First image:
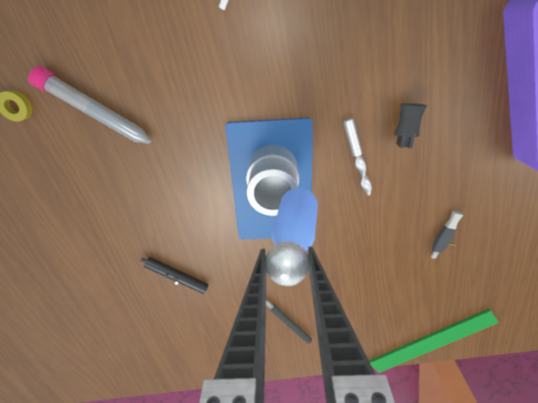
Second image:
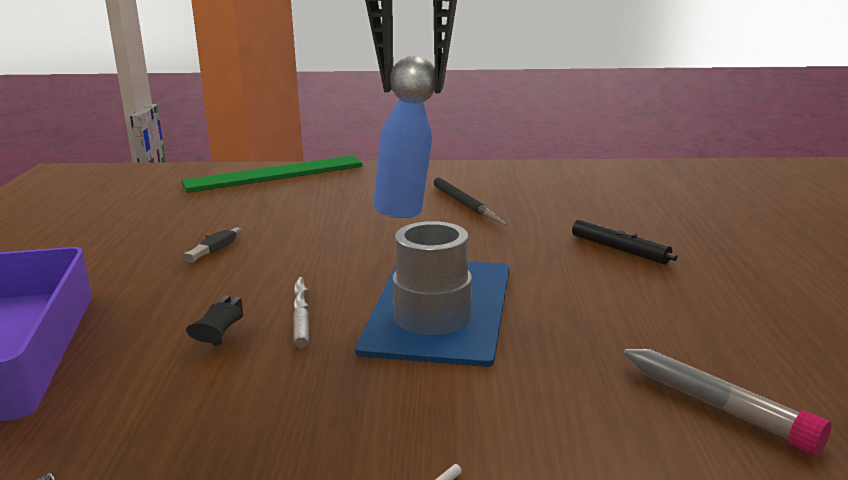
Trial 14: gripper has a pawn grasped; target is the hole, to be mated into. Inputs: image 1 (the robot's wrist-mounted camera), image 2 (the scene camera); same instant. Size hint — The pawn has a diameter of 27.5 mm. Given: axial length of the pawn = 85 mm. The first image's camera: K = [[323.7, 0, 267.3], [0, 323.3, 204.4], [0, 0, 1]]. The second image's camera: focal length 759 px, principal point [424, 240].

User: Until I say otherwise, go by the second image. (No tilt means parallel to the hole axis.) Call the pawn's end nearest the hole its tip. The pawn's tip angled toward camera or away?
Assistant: away
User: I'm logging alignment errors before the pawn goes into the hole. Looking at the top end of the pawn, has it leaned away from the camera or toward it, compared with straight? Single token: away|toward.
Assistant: toward
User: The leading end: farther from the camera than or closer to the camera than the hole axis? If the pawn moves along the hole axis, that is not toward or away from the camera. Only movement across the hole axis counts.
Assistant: Farther
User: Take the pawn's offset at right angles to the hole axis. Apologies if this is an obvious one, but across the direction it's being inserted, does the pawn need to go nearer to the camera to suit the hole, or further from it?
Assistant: nearer
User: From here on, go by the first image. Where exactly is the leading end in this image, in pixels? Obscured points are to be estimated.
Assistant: [299, 204]
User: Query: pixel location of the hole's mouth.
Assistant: [272, 193]
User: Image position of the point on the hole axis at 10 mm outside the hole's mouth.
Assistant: [272, 199]
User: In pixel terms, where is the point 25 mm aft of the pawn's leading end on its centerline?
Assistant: [295, 220]
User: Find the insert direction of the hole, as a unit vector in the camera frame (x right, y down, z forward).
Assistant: [0.02, -0.49, 0.87]
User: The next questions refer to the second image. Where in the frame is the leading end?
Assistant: [397, 207]
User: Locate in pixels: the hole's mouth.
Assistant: [431, 234]
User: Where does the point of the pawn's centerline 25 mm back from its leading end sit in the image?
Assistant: [402, 165]
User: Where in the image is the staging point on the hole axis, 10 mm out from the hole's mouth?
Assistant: [431, 217]
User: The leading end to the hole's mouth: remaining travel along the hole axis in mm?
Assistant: 14 mm
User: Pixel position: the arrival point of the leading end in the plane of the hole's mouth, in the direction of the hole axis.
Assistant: [398, 230]
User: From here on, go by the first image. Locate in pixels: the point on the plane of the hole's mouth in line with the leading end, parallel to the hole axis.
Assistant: [297, 195]
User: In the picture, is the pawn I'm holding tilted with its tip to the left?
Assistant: No
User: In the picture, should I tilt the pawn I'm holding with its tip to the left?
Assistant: Yes
